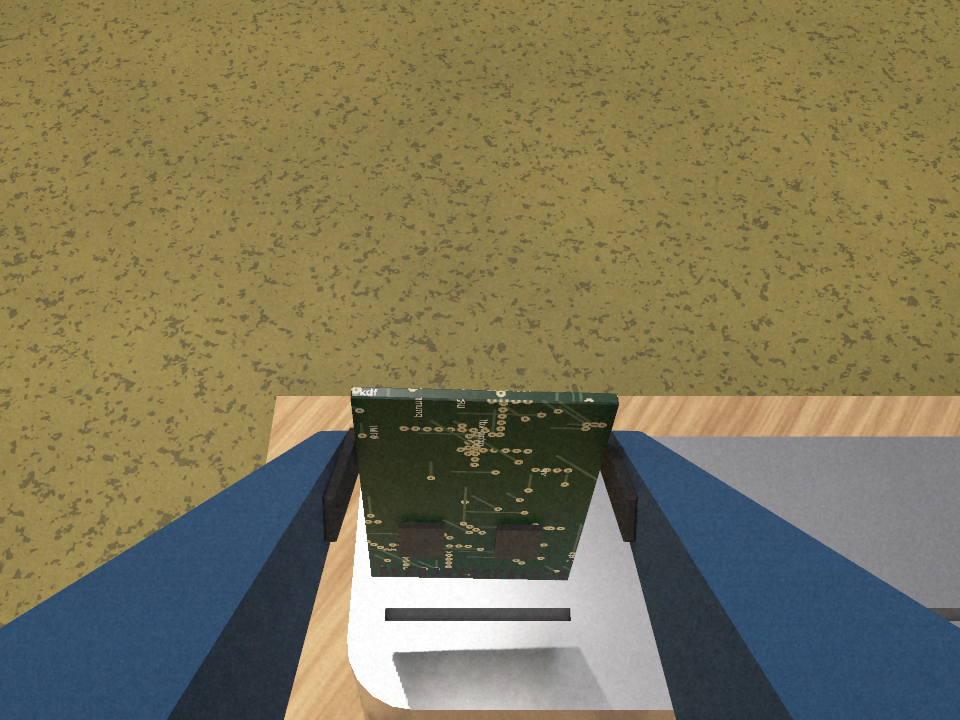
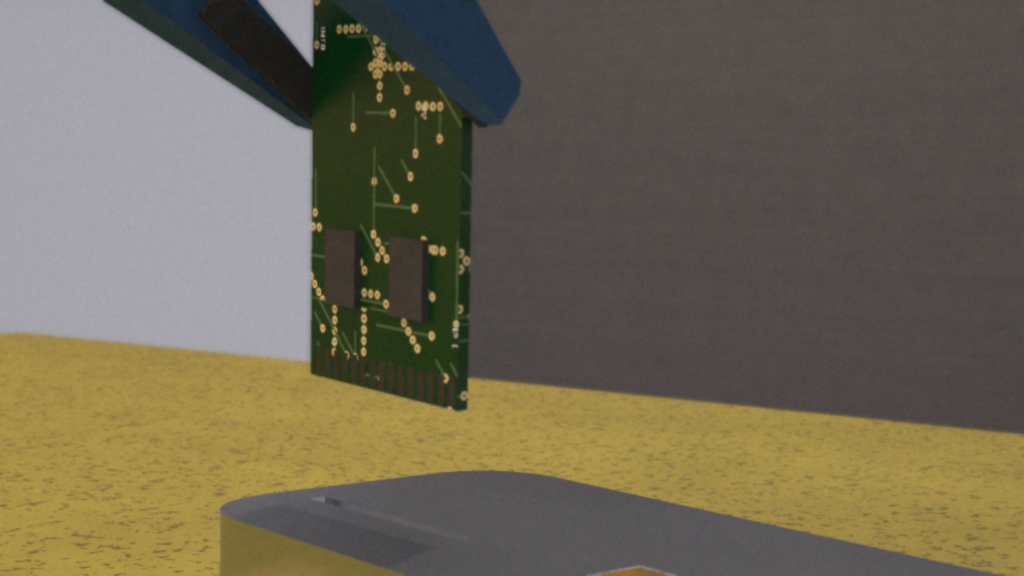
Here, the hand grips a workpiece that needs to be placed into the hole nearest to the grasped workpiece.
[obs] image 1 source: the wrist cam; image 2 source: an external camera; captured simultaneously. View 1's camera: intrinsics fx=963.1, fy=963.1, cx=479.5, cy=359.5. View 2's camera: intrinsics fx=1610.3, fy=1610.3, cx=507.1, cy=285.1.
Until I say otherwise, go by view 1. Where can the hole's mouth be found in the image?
(477, 614)
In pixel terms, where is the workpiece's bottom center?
(469, 574)
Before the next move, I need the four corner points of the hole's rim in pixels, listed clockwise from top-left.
(385, 607), (570, 607), (571, 621), (384, 621)
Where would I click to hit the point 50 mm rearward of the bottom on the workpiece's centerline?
(484, 400)
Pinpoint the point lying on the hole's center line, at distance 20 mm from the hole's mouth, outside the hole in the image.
(477, 562)
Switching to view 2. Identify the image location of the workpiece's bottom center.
(384, 391)
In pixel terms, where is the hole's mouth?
(388, 517)
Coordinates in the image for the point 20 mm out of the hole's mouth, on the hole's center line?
(390, 356)
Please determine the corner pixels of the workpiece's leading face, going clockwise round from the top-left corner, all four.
(310, 374), (320, 373), (467, 410), (456, 412)
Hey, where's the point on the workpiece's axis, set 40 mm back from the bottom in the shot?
(388, 66)
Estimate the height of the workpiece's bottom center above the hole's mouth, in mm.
15.6 mm
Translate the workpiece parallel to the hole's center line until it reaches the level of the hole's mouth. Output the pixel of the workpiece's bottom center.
(382, 515)
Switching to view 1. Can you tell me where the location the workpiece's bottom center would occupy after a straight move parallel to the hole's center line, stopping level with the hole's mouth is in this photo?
(470, 614)
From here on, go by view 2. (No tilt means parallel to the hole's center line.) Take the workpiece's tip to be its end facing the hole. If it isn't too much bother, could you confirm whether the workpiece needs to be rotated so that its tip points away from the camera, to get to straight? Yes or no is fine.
No
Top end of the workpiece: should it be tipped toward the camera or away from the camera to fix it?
away
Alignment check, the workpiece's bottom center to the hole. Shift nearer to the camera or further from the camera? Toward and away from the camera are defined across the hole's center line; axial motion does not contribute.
Nearer
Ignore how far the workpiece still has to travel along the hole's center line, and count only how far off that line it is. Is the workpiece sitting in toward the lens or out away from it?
out
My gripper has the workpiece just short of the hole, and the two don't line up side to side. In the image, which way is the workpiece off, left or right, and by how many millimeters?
Left, 0.7 mm
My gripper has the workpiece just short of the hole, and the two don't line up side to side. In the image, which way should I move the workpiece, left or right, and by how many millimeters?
Right, 0.7 mm
